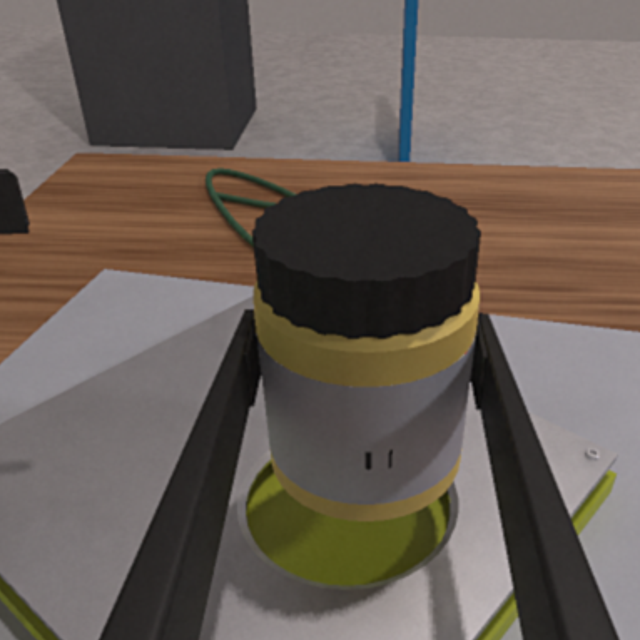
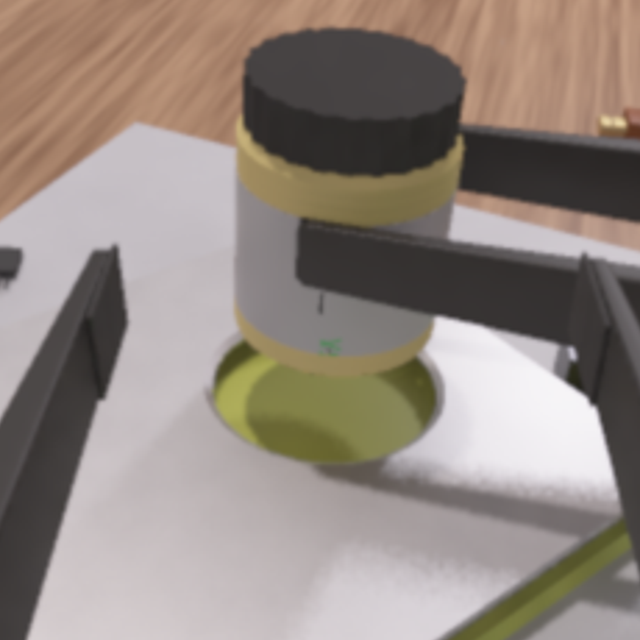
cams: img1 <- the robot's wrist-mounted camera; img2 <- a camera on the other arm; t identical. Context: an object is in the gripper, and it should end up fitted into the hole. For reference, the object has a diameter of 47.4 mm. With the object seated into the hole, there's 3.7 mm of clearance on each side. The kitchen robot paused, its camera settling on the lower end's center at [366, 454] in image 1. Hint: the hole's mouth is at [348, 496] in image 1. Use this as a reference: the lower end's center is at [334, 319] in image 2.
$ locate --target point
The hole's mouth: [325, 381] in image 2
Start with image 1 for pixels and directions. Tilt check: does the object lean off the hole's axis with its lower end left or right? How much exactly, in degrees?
Right, 1 degree
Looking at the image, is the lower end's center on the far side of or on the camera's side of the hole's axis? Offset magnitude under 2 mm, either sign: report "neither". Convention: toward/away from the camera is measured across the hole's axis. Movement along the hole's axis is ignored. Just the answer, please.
neither
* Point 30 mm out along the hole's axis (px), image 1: [348, 409]
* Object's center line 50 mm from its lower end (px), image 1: [366, 279]
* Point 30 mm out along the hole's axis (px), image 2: [333, 278]
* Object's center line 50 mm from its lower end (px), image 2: [350, 125]
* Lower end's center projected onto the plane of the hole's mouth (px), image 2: [330, 370]
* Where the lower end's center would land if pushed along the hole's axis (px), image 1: [365, 497]
